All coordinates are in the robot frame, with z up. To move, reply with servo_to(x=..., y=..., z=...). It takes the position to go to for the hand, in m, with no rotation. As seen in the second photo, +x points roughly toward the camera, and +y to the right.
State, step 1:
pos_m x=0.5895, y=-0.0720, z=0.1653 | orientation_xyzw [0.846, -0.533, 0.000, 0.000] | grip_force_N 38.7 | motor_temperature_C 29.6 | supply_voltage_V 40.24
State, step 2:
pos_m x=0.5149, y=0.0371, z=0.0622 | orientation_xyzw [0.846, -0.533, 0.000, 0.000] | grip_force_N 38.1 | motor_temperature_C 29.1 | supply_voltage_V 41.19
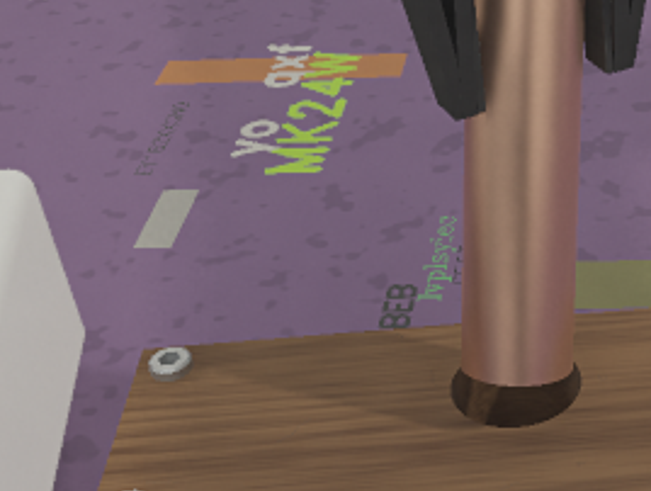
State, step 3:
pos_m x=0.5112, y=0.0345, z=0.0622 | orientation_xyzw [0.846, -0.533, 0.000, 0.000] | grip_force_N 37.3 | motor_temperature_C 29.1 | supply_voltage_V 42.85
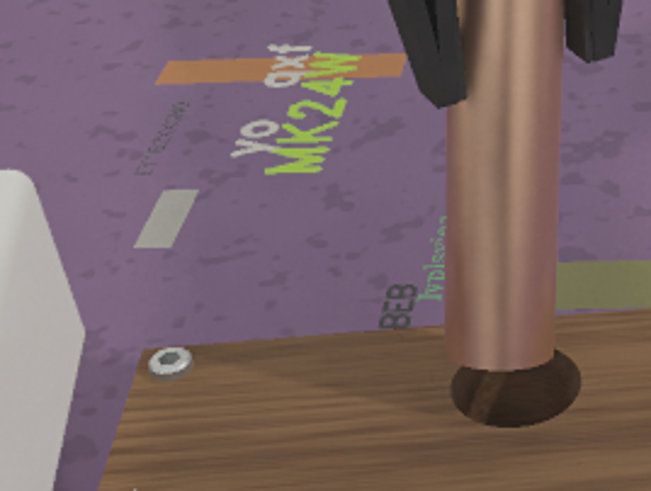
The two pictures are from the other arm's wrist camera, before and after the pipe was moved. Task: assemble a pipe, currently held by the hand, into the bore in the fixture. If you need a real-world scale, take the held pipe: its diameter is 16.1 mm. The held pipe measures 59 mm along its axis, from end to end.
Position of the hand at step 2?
x=0.5149, y=0.0371, z=0.0622

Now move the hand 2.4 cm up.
servo_to(x=0.5112, y=0.0345, z=0.0862)

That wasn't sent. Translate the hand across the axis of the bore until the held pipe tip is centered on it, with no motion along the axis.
servo_to(x=0.5123, y=0.0365, z=0.0622)
